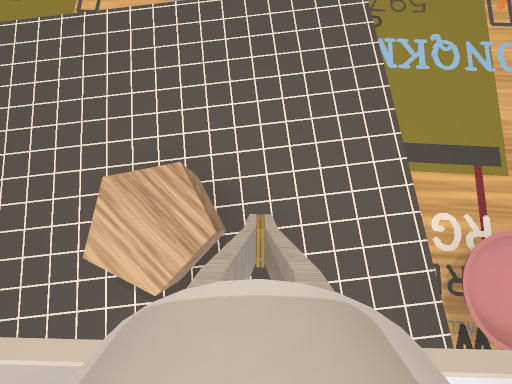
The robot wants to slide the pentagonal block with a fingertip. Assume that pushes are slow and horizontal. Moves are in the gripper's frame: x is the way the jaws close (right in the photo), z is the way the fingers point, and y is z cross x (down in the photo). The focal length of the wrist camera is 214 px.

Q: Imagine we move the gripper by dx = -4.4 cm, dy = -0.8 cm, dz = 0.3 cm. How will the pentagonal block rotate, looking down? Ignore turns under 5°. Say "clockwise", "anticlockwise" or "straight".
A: straight

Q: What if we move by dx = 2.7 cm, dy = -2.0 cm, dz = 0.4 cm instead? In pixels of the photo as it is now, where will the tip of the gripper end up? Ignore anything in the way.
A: (302, 199)

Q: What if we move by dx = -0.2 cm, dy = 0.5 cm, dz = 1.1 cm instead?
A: (258, 231)

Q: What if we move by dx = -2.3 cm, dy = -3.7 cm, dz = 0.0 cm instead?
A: (223, 173)
